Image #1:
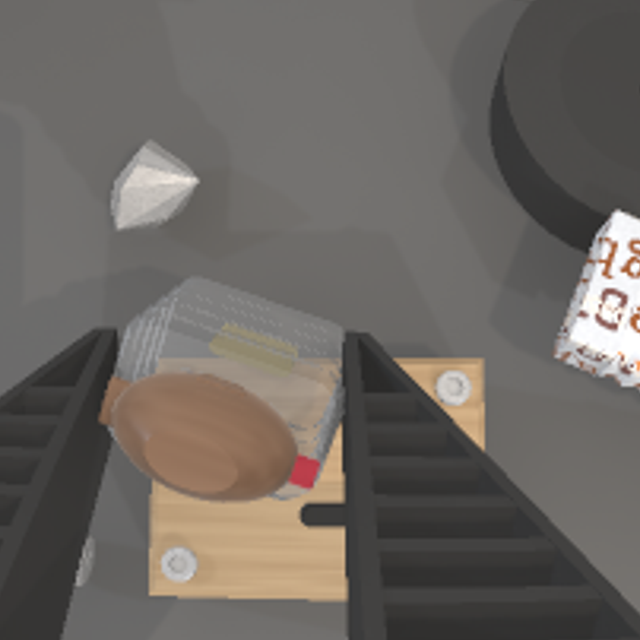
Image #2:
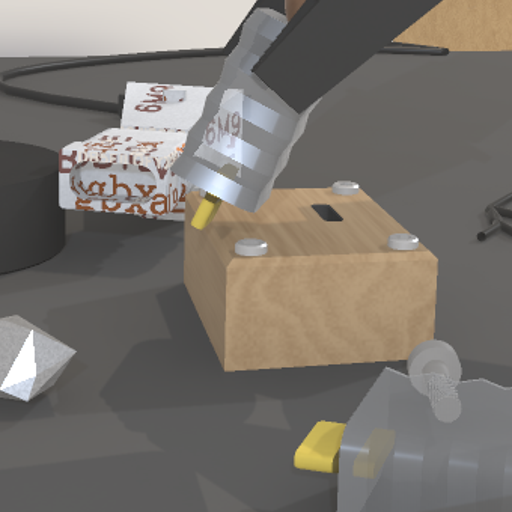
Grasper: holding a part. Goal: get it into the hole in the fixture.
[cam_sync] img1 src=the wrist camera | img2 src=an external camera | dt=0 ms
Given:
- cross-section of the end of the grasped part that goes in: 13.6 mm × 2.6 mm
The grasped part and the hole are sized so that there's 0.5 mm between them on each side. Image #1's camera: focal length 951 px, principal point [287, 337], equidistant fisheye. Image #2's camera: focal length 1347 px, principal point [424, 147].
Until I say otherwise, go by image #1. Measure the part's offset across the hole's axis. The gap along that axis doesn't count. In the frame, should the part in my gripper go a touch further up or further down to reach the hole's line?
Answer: down

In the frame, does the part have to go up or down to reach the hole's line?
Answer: It has to go down in the frame.

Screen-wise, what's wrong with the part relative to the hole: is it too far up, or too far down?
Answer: It's too far up on the screen.

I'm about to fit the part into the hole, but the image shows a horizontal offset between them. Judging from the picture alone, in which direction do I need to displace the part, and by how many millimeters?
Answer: Right, 14 mm.

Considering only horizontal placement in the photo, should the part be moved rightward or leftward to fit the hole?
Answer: It should be moved rightward.

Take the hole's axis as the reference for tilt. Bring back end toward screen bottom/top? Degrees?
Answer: Toward screen top, 25.6°

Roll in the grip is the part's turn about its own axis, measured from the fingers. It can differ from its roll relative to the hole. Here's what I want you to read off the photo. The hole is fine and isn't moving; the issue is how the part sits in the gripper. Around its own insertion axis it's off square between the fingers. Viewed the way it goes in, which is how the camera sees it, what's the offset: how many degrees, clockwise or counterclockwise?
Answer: 17.8 degrees clockwise

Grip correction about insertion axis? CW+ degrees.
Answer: -17.8°

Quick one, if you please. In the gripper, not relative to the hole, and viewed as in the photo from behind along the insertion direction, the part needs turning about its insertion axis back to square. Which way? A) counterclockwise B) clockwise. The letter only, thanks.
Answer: A

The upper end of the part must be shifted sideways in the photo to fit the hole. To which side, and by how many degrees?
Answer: Right, 2.9°

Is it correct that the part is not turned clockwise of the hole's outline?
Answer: No

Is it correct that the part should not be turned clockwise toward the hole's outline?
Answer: Yes
